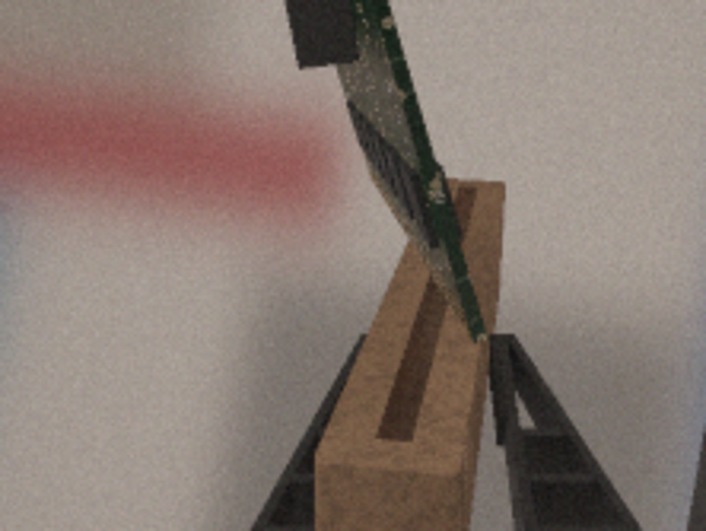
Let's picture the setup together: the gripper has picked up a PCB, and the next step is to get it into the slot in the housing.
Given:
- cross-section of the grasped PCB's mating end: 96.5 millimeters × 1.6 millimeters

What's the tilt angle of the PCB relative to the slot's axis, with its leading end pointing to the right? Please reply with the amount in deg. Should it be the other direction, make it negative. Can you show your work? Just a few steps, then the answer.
Leading end at x=411, y=234
20 mm back along its center line: x=372, y=108
If it were straight, that would be at x=414, y=104
The difference has a component of 42.0 px to the left
At about 6.83 px/mm, that's 42.0 / 6.83 = 6.1 mm
Its back end leans asin(6.1 / 20) = 18° that way, so its leading end points to the right
Answer: +18

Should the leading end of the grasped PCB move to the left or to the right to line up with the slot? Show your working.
Leading end at x=411, y=234, slot at x=443, y=272
Gap along the axis ≈ 5.5 mm
Pushed straight in, it lands at x=410, y=268
Its miss has a component of 32.9 px to the left
Scale that way ≈ 6.52 px/mm
Offset = 32.9 / 6.52 = 5.0 mm
Answer: Right

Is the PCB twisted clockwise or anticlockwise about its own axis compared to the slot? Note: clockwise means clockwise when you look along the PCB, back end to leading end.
Anticlockwise

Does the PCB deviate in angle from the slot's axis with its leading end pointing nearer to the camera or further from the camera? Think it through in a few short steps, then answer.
If it were straight, the PCB would be seen about 71° from end-on
It's seen about 74° from end-on
Its back end leans 74 - 71 = 3° further from the camera, so its leading end points nearer to the camera
Answer: Nearer

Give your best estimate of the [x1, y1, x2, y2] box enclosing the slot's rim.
[375, 186, 478, 440]

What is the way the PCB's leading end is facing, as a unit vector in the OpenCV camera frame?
[0.28, 0.92, 0.26]
